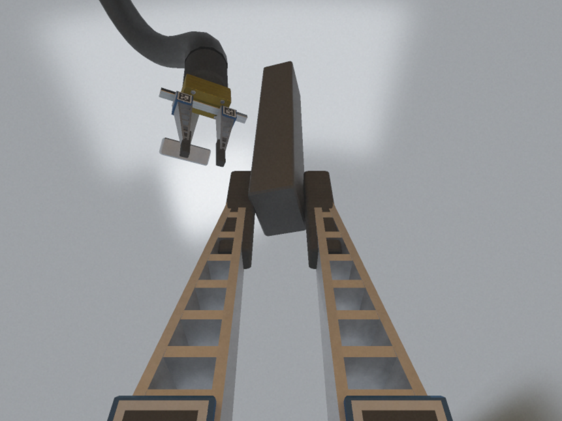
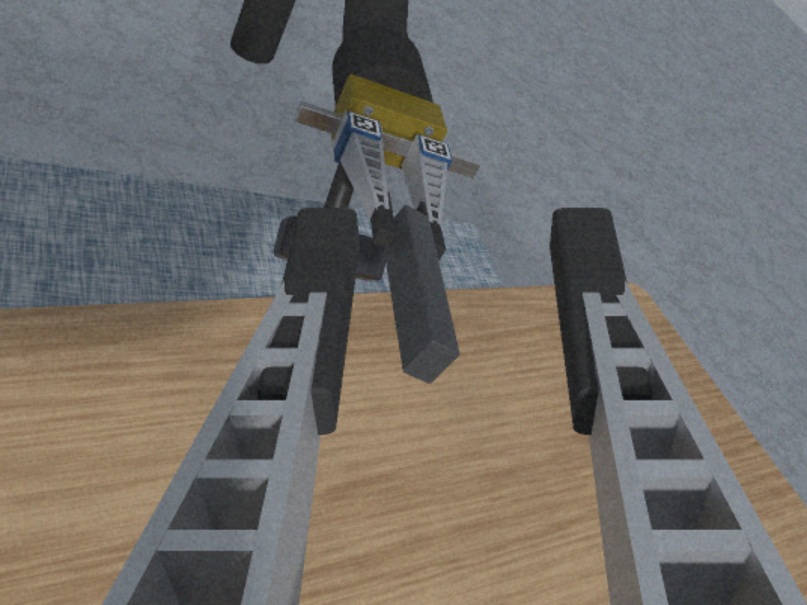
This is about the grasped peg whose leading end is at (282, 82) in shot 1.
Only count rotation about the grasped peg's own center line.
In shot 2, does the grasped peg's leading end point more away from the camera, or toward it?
Toward
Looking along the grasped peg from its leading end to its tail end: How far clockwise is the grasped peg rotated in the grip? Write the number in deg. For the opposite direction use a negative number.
14
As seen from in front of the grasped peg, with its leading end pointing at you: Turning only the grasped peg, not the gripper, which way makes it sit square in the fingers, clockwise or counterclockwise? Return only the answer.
Counterclockwise
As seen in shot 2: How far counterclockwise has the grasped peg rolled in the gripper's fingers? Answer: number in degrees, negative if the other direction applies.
-14
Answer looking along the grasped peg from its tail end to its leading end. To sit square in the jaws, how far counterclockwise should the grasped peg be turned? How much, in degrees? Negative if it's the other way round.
-14
